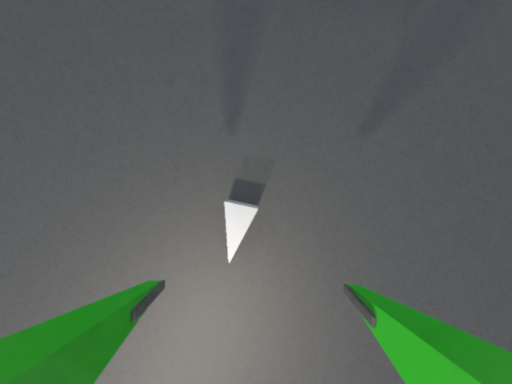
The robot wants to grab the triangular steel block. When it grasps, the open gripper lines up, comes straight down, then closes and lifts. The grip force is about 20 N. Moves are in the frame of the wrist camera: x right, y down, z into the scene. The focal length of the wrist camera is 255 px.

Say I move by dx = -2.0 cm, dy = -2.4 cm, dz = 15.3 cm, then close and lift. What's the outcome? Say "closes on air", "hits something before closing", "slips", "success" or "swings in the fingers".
success

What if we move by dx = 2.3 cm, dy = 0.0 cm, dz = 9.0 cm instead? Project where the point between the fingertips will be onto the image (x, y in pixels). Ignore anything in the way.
(279, 250)

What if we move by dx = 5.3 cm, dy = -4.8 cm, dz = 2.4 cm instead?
(332, 201)

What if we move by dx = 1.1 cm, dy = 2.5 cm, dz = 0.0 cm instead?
(272, 329)

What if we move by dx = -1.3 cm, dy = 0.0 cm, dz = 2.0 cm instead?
(235, 274)

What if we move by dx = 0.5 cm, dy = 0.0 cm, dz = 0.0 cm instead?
(262, 285)

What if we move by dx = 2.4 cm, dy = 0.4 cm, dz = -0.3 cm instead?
(296, 294)

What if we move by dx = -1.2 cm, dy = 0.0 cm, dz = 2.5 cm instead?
(237, 272)
